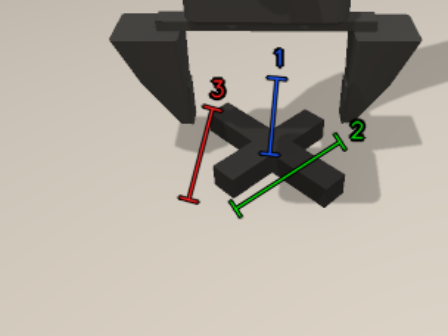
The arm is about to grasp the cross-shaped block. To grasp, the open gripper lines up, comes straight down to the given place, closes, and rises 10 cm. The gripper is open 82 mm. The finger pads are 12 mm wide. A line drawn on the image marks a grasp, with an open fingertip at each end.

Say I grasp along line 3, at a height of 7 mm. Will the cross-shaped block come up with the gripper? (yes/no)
no
